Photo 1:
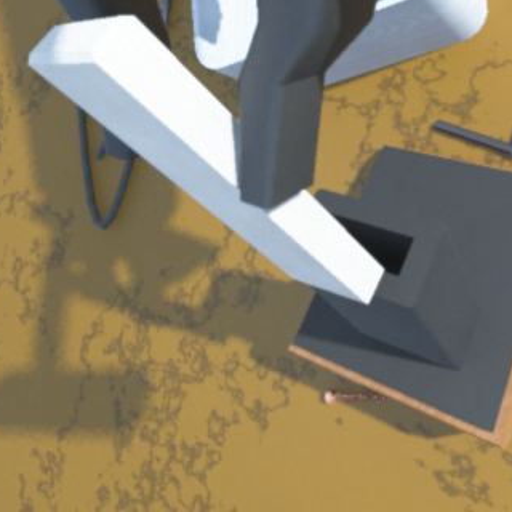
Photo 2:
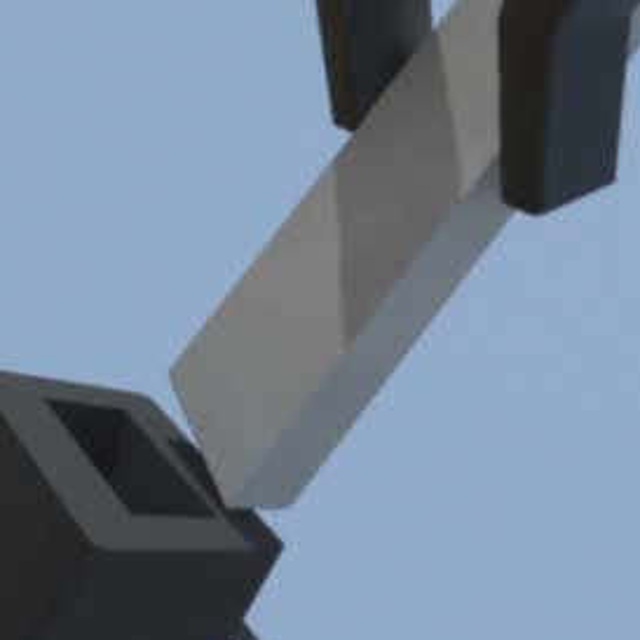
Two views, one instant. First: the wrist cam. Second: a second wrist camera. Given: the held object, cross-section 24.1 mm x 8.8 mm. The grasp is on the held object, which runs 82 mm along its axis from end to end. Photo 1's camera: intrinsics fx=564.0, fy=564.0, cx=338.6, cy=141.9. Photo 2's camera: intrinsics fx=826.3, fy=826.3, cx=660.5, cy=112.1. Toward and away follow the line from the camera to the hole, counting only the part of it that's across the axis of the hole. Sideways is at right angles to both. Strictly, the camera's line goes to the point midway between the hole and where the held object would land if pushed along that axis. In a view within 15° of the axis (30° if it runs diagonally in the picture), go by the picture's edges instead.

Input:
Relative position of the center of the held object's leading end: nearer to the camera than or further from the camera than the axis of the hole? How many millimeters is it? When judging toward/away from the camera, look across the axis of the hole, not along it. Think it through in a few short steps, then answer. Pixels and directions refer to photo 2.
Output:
Photo 2: tip at (220, 445), hole at (127, 455)
Photo 1: tip at (339, 276), hole at (360, 242)
Let g be the gap along the axis, d the offset away from photo 2's camera, and s the offset to the right in photo 2
s ≈ 8.6 mm
In photo 2 it looks 4.5 mm out along the axis: 0.94 g + 0.35 d - 0.01 s = 4.5
In photo 1 it looks -3.3 mm out along the axis: 0.5 g - 0.86 d + 0.1 s = -3.3
Solving: g = 2.5 mm, d = 6.3 mm
Answer: Further, 6.3 mm

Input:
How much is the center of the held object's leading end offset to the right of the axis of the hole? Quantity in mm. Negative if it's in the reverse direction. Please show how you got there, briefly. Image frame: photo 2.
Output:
Tip at (220, 445), hole at (127, 455)
Gap along the axis ≈ 2.6 mm
Pushed straight in, it lands at (208, 465)
Its miss has a component of 75.0 px to the right
Scale that way ≈ 8.69 px/mm
Offset = 75.0 / 8.69 = 8.6 mm
Answer: 8.6

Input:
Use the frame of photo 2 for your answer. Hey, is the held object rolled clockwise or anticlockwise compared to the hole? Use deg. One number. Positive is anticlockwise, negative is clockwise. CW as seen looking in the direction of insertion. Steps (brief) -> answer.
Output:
Across its tip, its midline runs from (197, 443) to (241, 448)
Matched to the hole, that would run from (197, 444) to (241, 447)
So it's rolled about 1° clockwise
Answer: -1

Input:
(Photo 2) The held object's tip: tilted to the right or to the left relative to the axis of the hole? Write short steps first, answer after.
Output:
Tip at (220, 445)
50 mm back along its center line: (461, 131)
If it were straight, that would be at (423, 107)
The difference has a component of 40.2 px to the right
At about 7.55 px/mm, that's 40.2 / 7.55 = 5.3 mm
Its rear end leans asin(5.3 / 50) = 6° that way, so its tip points to the left
Answer: Left

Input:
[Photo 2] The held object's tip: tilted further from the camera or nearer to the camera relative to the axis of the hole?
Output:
Further

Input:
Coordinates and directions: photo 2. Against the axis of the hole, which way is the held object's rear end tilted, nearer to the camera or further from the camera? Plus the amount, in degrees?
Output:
Nearer, 11°
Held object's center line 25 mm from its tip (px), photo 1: (281, 225)
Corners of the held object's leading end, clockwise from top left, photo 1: (313, 255), (379, 275), (368, 300), (301, 277)
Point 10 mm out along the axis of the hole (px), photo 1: (348, 225)
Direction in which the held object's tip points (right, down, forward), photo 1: [0.49, 0.59, 0.63]
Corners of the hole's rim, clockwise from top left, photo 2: (41, 397), (124, 409), (218, 518), (130, 515)
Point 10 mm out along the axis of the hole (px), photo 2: (177, 375)
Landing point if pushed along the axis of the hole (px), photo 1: (342, 280)

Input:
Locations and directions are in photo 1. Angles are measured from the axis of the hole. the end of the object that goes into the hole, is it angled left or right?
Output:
right

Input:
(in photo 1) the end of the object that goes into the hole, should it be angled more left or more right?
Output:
left

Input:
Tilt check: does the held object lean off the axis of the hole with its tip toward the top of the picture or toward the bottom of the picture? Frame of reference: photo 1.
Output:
Down

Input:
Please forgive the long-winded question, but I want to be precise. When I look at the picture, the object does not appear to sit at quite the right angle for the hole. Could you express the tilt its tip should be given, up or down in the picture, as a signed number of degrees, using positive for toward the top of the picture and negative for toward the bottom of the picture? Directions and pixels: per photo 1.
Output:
+7°
